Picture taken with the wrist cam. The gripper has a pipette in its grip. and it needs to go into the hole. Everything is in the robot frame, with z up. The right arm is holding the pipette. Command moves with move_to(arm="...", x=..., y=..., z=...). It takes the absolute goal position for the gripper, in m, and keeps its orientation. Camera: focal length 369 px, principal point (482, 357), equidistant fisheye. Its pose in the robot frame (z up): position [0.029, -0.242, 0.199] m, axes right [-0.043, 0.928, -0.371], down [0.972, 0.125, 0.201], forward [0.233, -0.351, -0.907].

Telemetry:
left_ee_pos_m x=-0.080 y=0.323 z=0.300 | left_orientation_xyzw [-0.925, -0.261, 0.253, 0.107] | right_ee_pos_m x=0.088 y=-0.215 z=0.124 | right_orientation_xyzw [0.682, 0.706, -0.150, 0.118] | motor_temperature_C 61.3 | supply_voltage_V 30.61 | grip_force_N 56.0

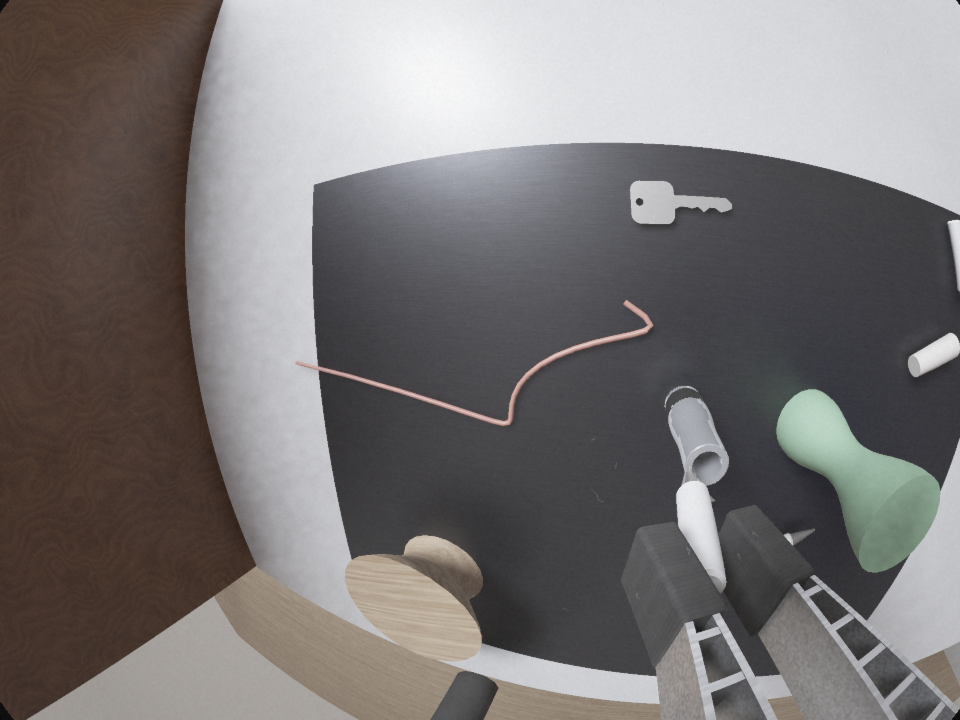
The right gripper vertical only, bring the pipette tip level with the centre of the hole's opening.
move_to(arm="right", x=0.088, y=-0.215, z=0.122)
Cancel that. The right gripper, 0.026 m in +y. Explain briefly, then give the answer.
Now at x=0.088 y=-0.215 z=0.124
Move by x=0.000 y=0.026 z=0.000
x: 0.088 + 0.000 = 0.088
y: -0.215 + 0.026 = -0.189
z: 0.124 + 0.000 = 0.124
So: move_to(arm="right", x=0.088, y=-0.189, z=0.124)
